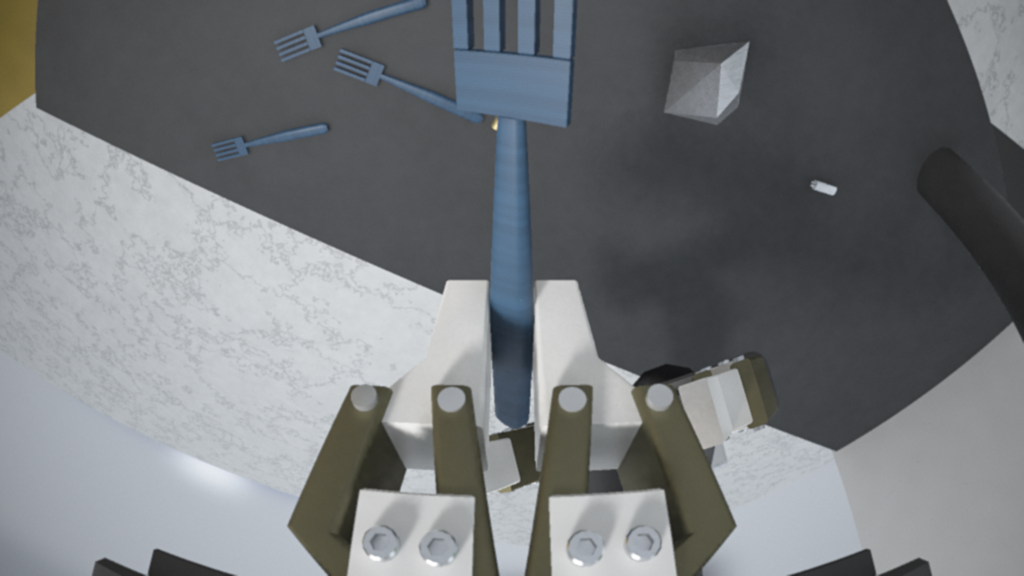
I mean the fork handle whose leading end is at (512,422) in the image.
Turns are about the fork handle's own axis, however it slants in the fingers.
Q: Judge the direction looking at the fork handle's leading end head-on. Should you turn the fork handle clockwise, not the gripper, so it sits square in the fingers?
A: yes
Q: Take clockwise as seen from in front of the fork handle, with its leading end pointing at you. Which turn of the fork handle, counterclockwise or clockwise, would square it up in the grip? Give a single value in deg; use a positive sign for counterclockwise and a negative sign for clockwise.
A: -26
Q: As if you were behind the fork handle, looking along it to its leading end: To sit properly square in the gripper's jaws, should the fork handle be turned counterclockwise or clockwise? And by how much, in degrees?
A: 26° counterclockwise
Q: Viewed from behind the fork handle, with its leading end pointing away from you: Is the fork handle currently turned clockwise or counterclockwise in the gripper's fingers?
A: clockwise
